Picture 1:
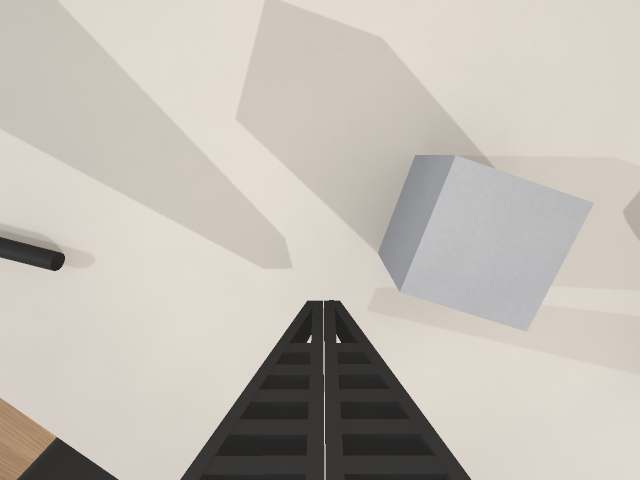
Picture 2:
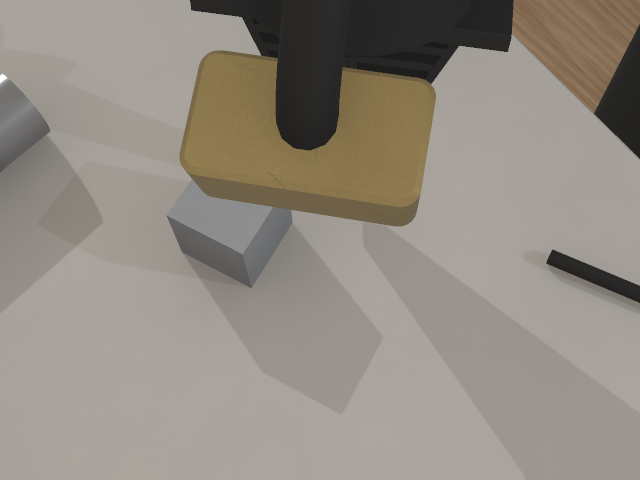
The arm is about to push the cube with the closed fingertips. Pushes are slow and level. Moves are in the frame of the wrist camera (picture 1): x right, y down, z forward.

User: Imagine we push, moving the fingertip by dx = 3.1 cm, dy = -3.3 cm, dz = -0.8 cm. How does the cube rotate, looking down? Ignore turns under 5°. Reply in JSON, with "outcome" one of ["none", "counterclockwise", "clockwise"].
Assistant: {"outcome": "clockwise"}

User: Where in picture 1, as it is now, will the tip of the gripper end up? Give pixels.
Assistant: (444, 192)
